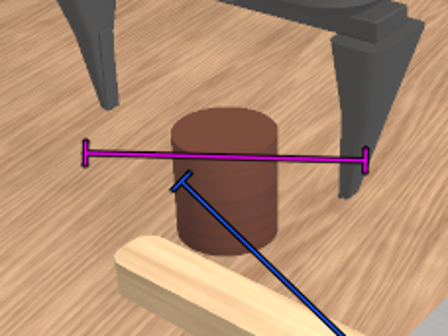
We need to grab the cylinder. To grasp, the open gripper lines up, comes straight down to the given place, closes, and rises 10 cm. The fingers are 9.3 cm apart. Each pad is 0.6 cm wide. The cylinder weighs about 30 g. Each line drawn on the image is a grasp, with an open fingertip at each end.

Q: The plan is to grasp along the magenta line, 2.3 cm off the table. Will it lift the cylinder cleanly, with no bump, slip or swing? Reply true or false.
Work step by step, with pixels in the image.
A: Open fingertips: [85, 153] and [365, 160]
Way in: clear.
The fingers overlap it by 1.4 cm from their tips.
Width at the pads: 3.2 cm
Once gripped, the pads press on it about 15° from head-on.
Weight: about 30 g
Center of mass: [226, 180], 0.7 cm horizontally from the middle of where it's gripped
The pads can hold that.
Answer: true
